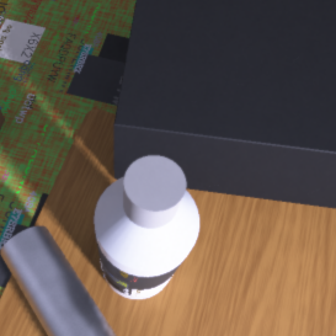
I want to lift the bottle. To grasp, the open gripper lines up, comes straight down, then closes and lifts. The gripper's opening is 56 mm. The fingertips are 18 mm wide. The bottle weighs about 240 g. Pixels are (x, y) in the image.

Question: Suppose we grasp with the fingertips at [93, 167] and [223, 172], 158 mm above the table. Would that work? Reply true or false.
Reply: false
